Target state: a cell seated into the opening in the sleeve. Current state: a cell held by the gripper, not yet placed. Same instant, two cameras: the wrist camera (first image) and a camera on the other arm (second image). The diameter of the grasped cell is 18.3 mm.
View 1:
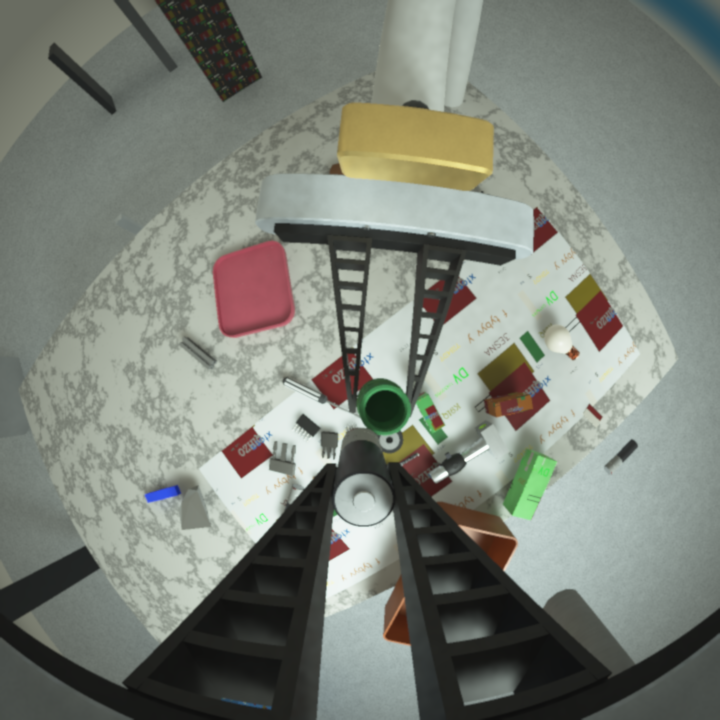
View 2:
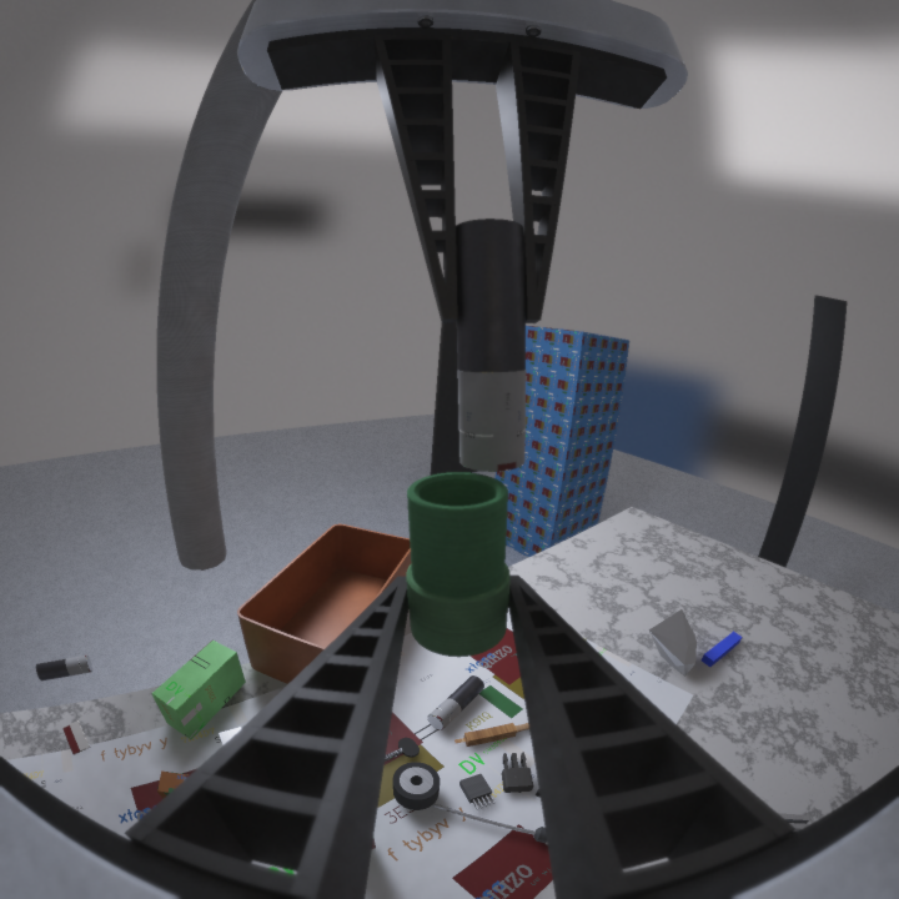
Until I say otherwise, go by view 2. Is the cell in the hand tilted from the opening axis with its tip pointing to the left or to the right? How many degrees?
right, 1°
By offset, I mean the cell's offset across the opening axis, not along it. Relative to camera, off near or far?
Far
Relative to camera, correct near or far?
Near
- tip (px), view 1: x=360, y=445
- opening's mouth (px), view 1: x=385, y=410
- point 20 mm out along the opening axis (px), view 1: x=388, y=416
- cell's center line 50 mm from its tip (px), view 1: x=362, y=482
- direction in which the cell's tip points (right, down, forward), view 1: [-0.02, 0.01, 1.00]
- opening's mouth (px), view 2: x=457, y=488
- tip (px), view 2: x=492, y=462
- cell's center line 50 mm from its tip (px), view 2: x=490, y=280
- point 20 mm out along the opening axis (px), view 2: x=456, y=406
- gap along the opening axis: 1 mm
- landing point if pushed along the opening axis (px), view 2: x=492, y=464
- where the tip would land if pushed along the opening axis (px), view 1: x=360, y=445
